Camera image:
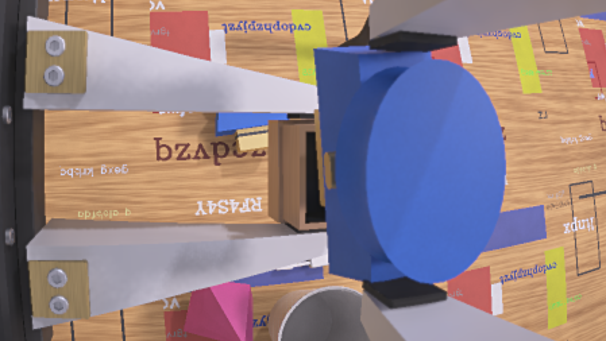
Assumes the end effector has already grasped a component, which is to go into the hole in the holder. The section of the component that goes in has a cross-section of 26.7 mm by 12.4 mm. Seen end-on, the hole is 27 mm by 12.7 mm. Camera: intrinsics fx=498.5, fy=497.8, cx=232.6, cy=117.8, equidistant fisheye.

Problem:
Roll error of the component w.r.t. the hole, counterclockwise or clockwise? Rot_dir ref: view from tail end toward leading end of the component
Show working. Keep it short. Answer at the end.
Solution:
Across its leading end, its midline runs from [333, 109] to [339, 198]
Matched to the hole, that would run from [336, 109] to [336, 199]
So it's rolled about 4° counterclockwise
Final answer: Counterclockwise
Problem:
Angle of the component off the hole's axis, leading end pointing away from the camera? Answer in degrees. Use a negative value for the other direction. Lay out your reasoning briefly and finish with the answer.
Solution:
If it were straight, the component would be seen about 23° from end-on
It's seen about 23° from end-on
Its tail end leans 23 - 23 = 0°
Final answer: 0
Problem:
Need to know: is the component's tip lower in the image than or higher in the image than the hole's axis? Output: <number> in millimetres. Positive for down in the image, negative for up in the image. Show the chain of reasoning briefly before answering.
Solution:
Leading end at [336, 154], hole at [325, 177]
Gap along the axis ≈ 6.2 mm
Pushed straight in, it lands at [328, 153]
Its miss has a component of 23.9 px up in the image
Scale that way ≈ 3.41 px/mm
Offset = 23.9 / 3.41 = 7.0 mm
Final answer: -7.0
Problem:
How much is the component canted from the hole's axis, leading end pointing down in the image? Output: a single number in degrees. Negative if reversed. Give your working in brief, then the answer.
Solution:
Leading end at [336, 154]
50 mm back along its center line: [434, 172]
If it were straight, that would be at [434, 172]
The difference has a component of 0.0 px down in the image
At about 5.27 px/mm, that's 0.0 / 5.27 = 0.0 mm
Its tail end leans asin(0.0 / 50) = 0° that way
Final answer: 0
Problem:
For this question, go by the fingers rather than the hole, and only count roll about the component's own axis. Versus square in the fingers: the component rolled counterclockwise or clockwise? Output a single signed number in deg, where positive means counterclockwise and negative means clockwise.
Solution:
+6
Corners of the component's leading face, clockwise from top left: [313, 111], [352, 108], [358, 196], [320, 201]
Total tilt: 0°
